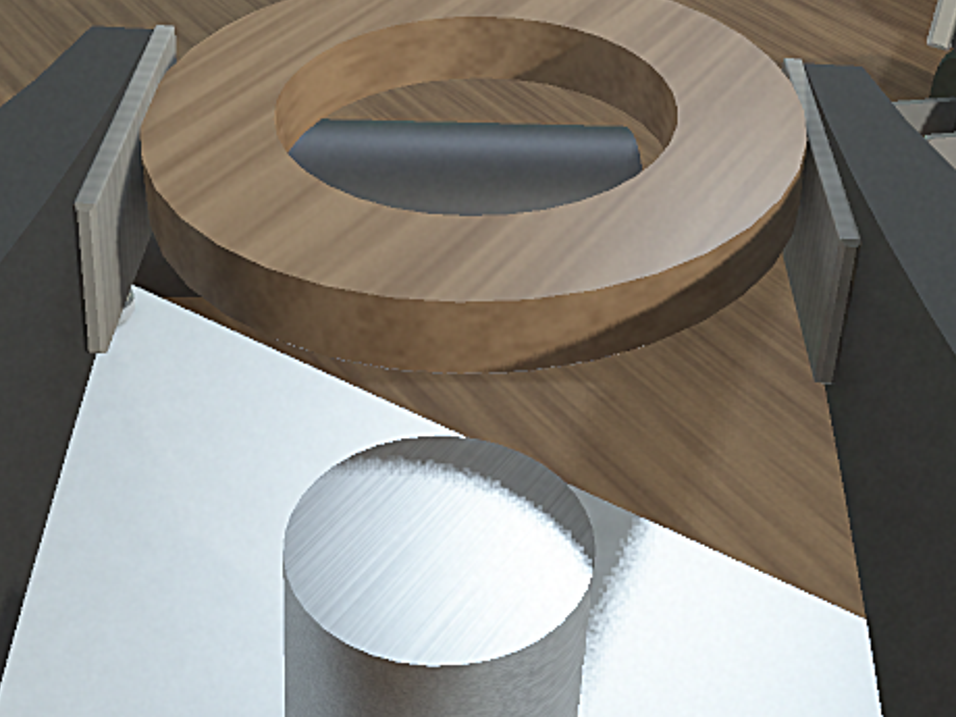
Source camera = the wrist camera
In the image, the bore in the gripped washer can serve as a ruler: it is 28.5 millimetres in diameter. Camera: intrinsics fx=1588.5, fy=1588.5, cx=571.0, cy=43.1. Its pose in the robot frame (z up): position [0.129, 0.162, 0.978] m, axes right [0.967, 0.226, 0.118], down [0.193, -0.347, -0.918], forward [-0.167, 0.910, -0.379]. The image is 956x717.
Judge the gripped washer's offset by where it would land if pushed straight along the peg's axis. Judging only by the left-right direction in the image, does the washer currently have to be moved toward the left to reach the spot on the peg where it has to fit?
Yes
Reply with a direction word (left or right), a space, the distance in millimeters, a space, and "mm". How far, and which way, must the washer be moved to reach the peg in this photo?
left 1 mm
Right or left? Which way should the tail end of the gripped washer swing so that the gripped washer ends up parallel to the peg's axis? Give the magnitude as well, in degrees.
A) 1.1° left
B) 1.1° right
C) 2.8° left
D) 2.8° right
D
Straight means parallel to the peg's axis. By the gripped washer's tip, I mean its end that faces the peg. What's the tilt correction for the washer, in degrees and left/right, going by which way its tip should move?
2.8° left
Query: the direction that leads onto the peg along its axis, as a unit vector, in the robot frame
[0.03, 0.09, -1.00]
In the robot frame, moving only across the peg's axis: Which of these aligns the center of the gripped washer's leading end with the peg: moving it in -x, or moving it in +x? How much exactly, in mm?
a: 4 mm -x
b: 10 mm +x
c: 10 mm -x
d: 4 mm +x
d
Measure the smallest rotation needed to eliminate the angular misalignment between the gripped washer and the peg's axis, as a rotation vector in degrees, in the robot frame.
[-1, 3, 0]
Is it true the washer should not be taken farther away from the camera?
Yes
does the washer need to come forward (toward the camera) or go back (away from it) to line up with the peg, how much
forward, 18 mm
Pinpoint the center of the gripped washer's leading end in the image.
x=477, y=171
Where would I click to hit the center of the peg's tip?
x=440, y=540
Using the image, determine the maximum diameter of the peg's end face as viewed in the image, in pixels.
311 px
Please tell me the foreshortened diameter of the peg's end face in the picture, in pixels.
228 px
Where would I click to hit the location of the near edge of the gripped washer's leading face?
x=469, y=377
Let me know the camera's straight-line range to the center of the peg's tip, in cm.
11.3 cm
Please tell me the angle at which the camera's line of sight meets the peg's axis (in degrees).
45.4°
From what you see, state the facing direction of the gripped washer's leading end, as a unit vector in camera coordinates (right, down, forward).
[-0.02, 0.89, 0.46]
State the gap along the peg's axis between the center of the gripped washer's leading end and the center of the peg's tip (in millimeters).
18 mm
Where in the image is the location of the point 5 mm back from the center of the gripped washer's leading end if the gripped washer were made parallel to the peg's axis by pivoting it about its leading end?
x=480, y=111
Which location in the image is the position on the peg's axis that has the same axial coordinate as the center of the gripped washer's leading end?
x=450, y=324
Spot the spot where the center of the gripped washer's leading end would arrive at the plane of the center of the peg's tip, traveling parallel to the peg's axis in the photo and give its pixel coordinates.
x=467, y=370
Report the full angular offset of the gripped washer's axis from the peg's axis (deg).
2.8°
